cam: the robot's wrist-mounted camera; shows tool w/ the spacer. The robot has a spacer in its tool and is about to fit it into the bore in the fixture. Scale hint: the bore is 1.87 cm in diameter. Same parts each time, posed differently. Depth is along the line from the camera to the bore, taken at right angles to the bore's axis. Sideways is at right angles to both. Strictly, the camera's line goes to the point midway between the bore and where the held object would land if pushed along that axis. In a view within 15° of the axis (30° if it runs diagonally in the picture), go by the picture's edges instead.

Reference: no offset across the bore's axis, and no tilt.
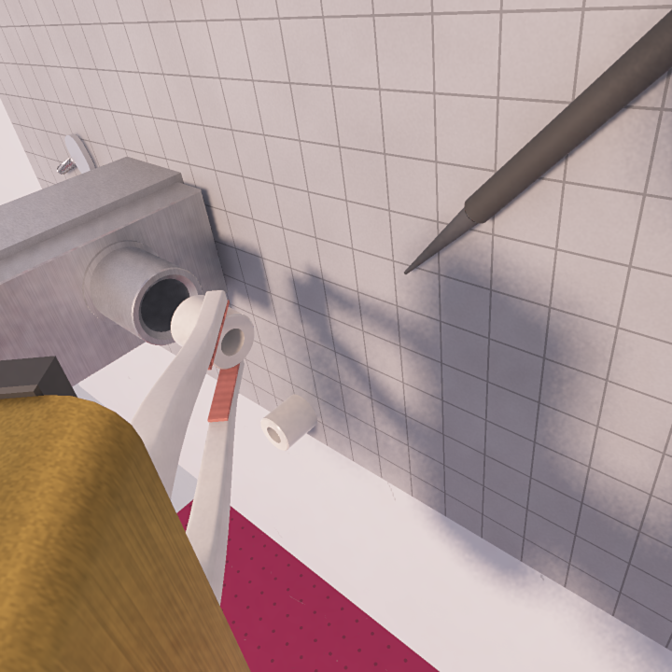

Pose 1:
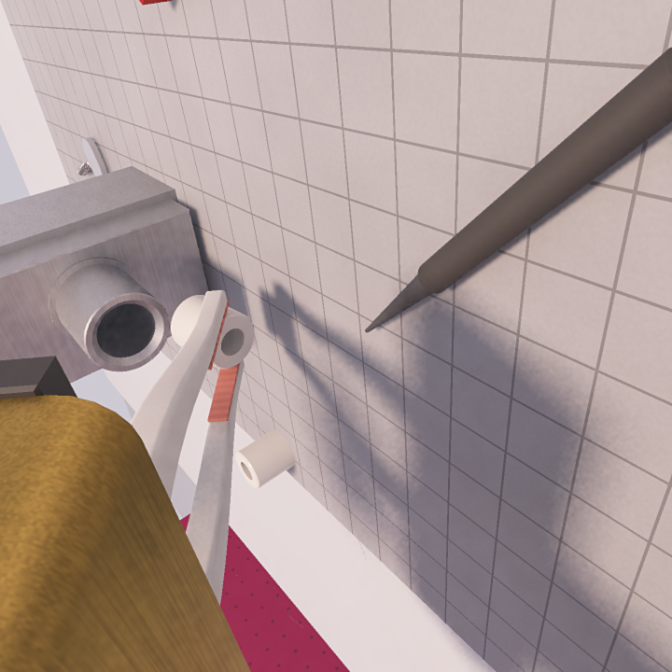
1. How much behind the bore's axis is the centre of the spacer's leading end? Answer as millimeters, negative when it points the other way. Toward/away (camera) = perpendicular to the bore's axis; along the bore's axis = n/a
7
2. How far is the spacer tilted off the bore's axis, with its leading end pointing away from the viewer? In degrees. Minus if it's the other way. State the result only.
-3
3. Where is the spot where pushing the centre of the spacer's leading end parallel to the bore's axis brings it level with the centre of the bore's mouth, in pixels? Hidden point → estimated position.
(180, 309)
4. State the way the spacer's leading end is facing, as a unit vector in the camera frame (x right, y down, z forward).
[-0.74, -0.34, 0.58]

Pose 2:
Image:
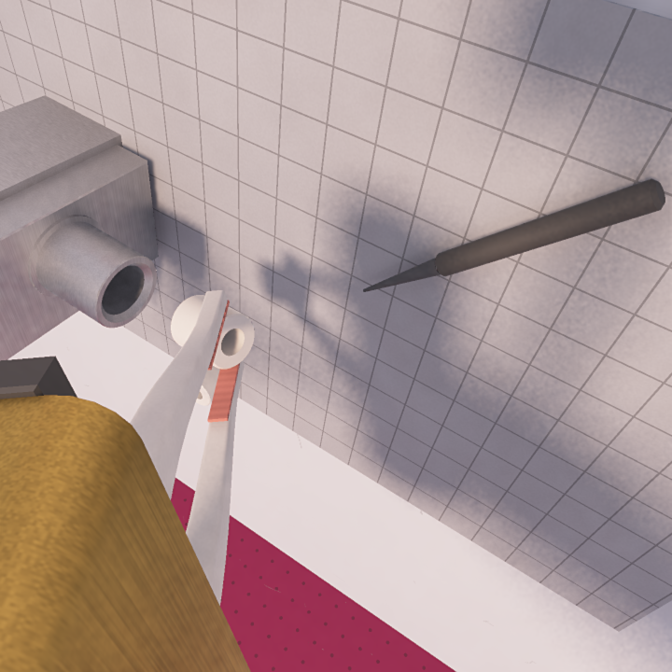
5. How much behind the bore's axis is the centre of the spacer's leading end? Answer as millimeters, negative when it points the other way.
-5
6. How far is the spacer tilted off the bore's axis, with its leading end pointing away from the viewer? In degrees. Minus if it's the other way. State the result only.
20
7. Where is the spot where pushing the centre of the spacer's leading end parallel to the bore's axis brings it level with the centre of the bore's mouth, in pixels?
(126, 279)
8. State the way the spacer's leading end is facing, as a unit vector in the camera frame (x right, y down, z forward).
[-0.74, -0.34, 0.58]

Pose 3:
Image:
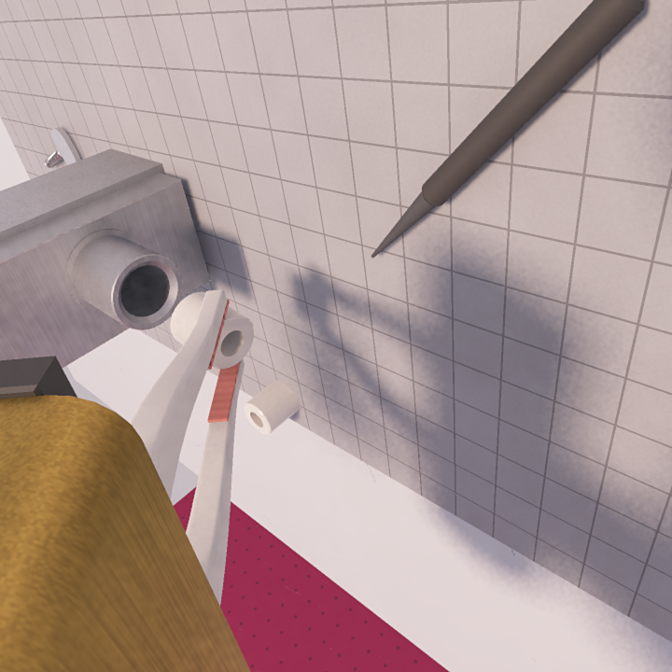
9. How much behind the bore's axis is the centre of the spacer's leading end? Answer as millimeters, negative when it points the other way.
0
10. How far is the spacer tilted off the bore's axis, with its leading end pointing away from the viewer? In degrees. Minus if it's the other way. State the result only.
-3
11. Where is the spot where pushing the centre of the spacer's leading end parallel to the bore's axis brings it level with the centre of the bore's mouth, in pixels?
(149, 293)
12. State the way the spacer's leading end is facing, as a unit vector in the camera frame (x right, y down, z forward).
[-0.73, -0.42, 0.53]

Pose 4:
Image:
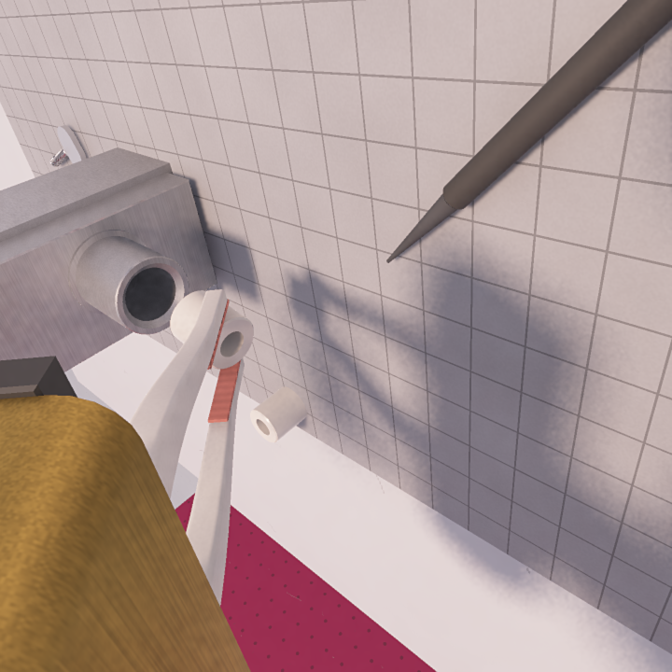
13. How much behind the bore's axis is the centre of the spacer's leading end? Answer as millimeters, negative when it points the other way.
3
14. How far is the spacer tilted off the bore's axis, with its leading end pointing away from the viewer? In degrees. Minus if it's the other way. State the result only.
-6
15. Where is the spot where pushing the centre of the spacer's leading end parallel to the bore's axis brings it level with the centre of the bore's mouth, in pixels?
(161, 297)
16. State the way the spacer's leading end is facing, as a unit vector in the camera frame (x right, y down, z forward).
[-0.72, -0.47, 0.51]

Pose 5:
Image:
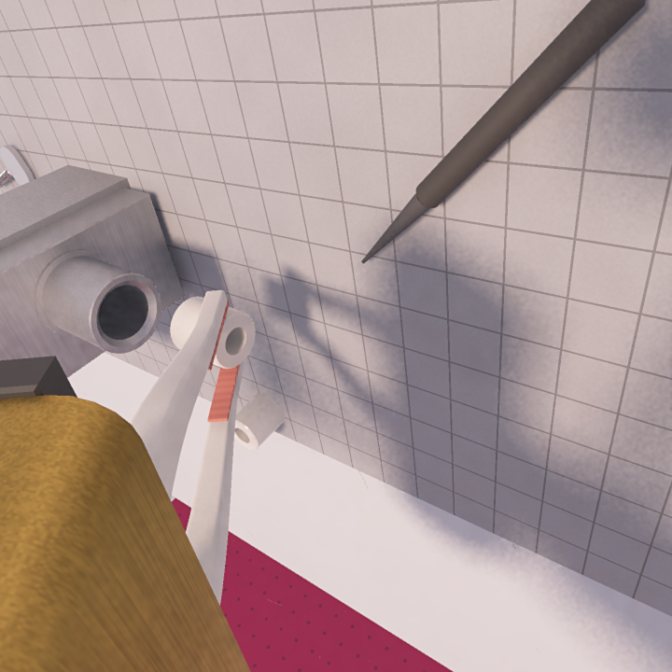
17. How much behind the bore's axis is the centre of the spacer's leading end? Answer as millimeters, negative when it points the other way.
5
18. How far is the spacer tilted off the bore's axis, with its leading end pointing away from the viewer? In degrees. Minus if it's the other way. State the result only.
0
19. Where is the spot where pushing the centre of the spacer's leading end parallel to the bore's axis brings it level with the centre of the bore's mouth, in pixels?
(146, 305)
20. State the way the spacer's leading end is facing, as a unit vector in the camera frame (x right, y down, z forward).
[-0.81, -0.29, 0.51]
